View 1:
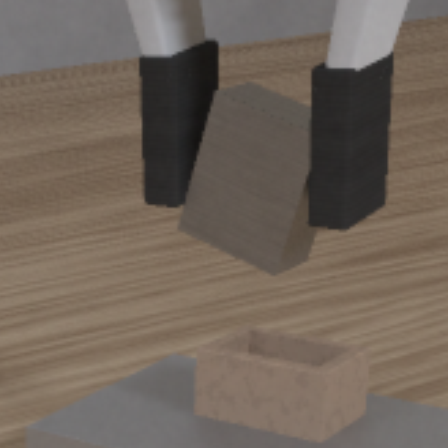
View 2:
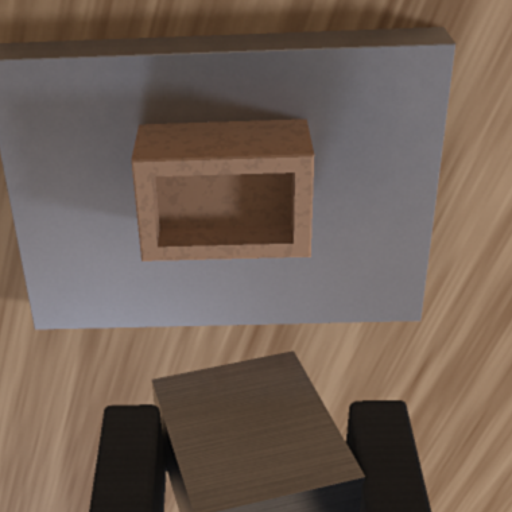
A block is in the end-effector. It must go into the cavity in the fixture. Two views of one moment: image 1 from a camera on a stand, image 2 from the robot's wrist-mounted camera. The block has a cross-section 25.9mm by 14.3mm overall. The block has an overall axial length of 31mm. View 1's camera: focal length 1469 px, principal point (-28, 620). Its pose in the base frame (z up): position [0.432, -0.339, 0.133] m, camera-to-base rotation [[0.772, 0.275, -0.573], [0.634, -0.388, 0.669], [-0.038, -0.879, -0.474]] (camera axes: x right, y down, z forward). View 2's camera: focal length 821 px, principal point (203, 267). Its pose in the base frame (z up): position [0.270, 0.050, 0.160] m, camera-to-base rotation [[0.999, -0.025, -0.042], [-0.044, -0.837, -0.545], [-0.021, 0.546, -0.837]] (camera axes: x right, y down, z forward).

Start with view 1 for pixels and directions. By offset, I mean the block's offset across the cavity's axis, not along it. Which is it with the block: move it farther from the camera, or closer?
Move it farther from the camera, 18.8 mm.
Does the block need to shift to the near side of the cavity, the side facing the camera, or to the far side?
far
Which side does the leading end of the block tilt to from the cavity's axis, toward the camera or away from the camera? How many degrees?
Away, 7.5°
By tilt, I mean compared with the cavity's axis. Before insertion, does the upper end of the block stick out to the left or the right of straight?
right
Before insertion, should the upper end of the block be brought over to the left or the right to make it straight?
left
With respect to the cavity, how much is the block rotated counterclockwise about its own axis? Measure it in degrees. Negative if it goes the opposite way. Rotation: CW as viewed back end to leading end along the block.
0.0
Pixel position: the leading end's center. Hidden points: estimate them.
(241, 245)
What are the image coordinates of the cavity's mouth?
(283, 347)
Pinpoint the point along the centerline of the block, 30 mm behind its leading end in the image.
(282, 113)
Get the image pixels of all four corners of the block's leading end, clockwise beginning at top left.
(177, 229), (210, 216), (306, 261), (274, 276)
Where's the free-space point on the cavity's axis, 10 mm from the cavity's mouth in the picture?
(285, 307)
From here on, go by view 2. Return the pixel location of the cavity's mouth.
(224, 210)
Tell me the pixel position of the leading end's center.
(225, 395)
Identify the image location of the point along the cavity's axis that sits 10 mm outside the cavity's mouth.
(224, 237)
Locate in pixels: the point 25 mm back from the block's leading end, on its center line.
(268, 498)
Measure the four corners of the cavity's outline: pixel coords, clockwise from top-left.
(151, 176), (295, 172), (293, 243), (157, 247)
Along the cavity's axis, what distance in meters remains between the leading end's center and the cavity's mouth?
0.0294 m
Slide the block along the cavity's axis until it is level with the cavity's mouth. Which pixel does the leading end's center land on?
(224, 300)
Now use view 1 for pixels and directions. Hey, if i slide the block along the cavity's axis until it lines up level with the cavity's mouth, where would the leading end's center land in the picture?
(235, 372)
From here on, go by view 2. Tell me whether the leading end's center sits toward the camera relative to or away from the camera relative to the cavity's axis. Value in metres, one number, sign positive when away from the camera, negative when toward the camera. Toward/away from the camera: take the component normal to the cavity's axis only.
+0.0216
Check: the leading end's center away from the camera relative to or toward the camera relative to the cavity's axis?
Away
